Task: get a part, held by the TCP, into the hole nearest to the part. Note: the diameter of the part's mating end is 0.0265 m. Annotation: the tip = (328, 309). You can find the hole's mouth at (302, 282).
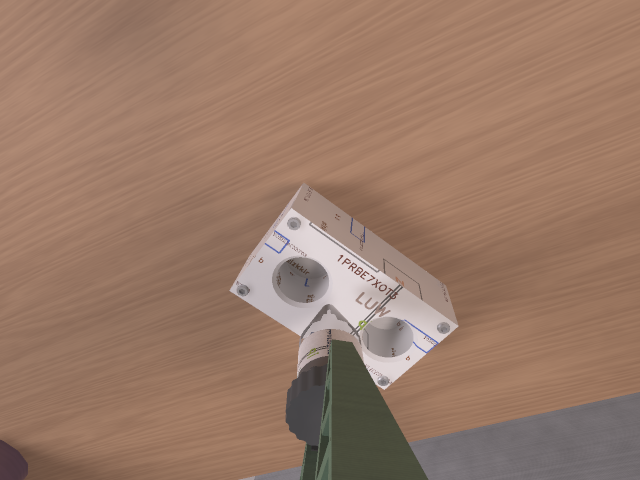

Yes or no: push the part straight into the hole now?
No. Swing the part's back end 7 degrees to the left, pivoting on its tip. Shift the part 16 mm to the left and 1 mm nearer to the camera. Then guide it straight in.
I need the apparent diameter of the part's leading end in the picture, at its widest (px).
14
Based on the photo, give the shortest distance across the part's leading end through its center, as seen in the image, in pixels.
11
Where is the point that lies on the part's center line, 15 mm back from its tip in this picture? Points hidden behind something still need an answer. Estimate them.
(329, 330)
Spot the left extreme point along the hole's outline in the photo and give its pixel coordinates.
(276, 276)
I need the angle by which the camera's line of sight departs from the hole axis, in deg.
33
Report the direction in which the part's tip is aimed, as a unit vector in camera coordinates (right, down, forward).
[-0.01, -0.46, 0.89]
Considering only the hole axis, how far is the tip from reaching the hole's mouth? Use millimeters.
17 mm
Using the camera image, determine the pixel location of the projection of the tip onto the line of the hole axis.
(296, 301)
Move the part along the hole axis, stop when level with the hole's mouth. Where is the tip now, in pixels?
(331, 290)
